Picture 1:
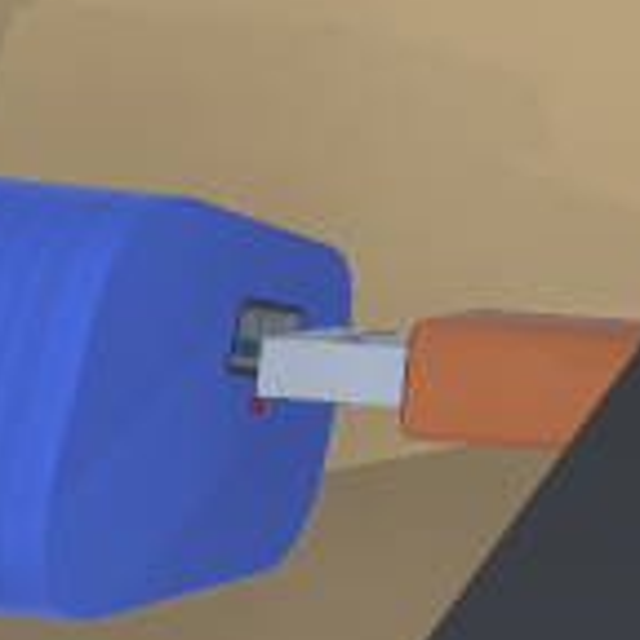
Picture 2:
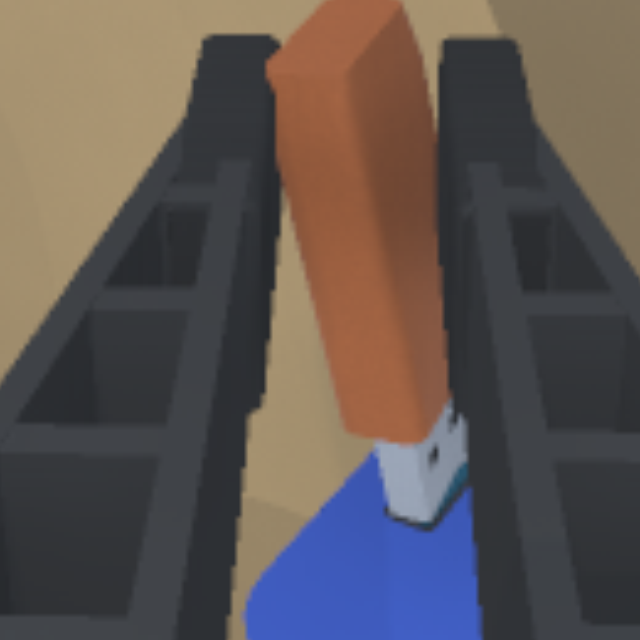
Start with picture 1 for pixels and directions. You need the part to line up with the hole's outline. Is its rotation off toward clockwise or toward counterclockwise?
It's off toward counterclockwise.

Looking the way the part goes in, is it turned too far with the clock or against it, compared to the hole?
Against it

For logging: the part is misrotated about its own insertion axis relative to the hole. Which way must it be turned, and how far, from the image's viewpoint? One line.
clockwise 8 degrees

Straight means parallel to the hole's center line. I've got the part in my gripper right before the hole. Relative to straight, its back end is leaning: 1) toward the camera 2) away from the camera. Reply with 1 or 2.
1

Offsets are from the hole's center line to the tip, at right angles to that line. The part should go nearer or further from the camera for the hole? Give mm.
Further, 3 mm.

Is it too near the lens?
Yes

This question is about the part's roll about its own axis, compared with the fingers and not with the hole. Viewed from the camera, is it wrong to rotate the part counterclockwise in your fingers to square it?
No

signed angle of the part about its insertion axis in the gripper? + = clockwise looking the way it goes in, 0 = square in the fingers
+25°

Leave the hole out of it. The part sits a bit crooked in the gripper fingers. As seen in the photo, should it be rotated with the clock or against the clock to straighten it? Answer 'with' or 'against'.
against

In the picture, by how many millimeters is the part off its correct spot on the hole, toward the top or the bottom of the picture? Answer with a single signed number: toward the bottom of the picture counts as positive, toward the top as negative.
+1 mm

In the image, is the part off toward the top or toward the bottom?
Bottom
